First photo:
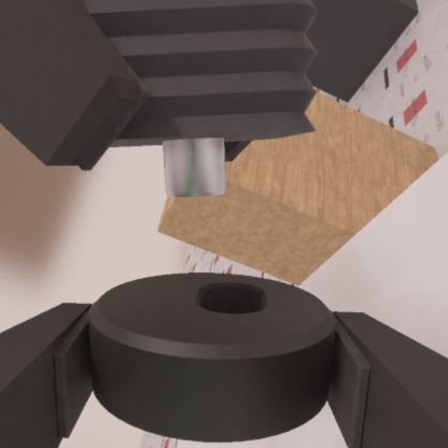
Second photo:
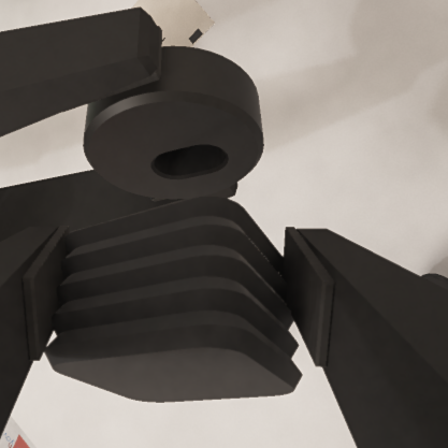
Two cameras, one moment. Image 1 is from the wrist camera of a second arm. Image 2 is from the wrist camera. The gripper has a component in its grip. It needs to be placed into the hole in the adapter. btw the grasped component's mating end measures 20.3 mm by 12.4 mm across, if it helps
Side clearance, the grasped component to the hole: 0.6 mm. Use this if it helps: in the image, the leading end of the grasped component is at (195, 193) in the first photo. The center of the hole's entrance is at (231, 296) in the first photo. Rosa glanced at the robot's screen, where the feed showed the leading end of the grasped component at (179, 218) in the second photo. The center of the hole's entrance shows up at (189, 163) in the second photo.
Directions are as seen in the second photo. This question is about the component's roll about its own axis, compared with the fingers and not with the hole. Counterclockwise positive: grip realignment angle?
-29°
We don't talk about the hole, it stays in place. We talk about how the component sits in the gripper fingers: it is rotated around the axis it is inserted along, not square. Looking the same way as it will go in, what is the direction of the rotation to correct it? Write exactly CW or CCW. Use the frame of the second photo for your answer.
CW
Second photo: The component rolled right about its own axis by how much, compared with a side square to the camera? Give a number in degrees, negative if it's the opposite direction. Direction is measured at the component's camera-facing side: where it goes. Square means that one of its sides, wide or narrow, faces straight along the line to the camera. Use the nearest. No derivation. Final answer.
-29
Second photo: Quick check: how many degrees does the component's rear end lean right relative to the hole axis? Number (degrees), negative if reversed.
-1
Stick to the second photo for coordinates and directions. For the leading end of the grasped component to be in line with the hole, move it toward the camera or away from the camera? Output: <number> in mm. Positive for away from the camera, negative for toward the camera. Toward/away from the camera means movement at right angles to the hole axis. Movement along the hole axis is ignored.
8.2
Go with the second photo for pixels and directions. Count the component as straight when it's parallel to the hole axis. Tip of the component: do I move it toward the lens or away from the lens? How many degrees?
Toward the lens, 4°
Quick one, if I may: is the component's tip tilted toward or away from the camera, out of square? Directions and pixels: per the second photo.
Away
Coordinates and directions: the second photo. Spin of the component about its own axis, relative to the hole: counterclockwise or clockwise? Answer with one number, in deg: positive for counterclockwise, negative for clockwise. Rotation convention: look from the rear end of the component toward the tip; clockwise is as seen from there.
6
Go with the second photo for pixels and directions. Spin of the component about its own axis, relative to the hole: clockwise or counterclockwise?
Counterclockwise
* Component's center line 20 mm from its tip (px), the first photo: (190, 94)
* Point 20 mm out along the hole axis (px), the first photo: (235, 207)
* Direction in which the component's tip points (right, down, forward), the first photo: [0.05, 0.97, 0.23]
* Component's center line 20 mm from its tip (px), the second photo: (178, 292)
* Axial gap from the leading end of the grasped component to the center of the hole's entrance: 22.7 mm
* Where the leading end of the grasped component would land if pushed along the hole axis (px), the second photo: (179, 146)
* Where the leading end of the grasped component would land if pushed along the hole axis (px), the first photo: (193, 294)
